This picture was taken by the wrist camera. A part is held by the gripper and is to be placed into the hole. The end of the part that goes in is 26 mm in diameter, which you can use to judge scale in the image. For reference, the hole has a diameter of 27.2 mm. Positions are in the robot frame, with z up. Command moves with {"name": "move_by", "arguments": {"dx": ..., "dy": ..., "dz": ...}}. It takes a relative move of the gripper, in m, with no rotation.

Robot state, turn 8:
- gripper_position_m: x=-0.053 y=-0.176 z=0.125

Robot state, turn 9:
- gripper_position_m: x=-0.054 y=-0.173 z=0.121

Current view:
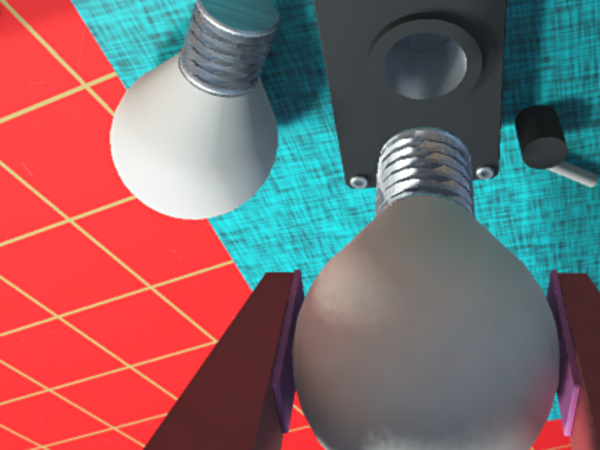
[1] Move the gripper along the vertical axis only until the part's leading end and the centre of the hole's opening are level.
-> {"name": "move_by", "arguments": {"dx": 0.000, "dy": 0.000, "dz": -0.043}}
